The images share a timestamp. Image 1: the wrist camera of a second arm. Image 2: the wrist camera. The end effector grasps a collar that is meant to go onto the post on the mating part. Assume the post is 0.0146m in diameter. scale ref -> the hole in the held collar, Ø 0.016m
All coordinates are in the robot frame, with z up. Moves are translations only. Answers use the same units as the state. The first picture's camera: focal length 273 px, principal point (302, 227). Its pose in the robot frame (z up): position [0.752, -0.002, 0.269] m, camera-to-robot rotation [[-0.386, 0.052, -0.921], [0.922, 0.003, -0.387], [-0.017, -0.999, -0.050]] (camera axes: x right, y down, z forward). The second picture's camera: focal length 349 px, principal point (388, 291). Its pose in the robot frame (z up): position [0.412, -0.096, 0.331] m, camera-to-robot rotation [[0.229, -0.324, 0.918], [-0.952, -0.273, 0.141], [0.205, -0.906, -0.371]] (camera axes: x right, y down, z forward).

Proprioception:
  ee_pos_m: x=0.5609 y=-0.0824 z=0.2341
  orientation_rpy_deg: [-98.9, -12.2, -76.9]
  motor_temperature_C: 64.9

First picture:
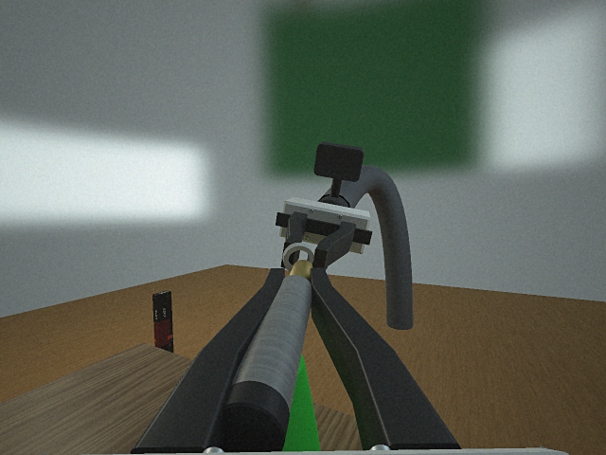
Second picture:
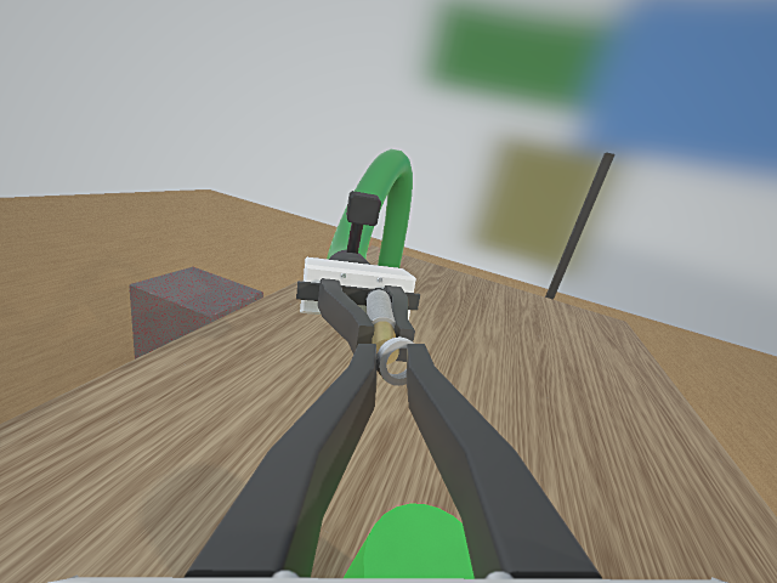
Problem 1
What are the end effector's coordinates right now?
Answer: x=0.5609 y=-0.0824 z=0.2341
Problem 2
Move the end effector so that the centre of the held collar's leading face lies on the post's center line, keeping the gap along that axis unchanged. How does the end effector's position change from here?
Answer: x=-0.0016 y=0.0044 z=-0.0022
